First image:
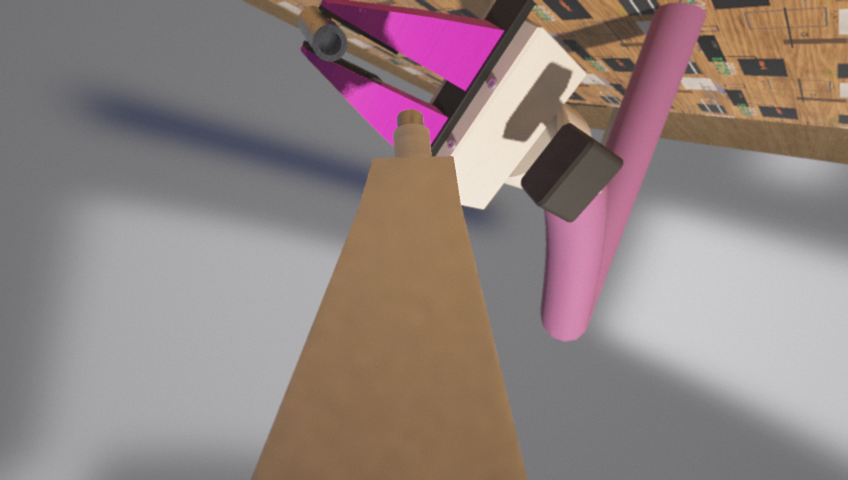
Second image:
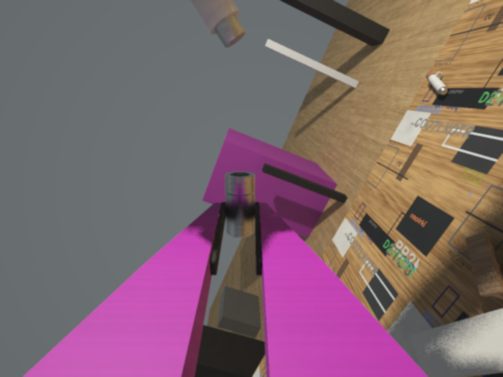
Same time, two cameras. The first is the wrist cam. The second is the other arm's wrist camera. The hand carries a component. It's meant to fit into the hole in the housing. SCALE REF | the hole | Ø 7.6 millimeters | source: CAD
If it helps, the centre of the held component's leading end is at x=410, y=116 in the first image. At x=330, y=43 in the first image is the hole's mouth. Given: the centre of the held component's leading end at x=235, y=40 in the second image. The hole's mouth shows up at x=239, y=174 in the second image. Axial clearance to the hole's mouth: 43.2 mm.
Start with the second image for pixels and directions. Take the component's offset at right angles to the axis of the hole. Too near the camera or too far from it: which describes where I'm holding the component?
Too near the camera.
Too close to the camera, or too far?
Too close.
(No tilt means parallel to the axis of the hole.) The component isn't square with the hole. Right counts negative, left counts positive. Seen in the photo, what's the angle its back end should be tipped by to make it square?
-34°
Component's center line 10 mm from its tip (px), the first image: x=412, y=148
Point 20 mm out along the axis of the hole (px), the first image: x=347, y=65
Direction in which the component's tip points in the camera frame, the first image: [-0.07, -0.95, 0.31]
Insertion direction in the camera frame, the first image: [-0.41, -0.62, 0.67]
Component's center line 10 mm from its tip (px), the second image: x=215, y=7
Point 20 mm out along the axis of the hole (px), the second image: x=239, y=120
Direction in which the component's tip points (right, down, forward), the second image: [0.56, 0.79, 0.26]
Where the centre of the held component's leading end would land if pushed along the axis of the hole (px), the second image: x=237, y=182
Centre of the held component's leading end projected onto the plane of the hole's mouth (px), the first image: x=362, y=61
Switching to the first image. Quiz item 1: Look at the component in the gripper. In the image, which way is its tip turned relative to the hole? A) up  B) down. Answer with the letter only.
A
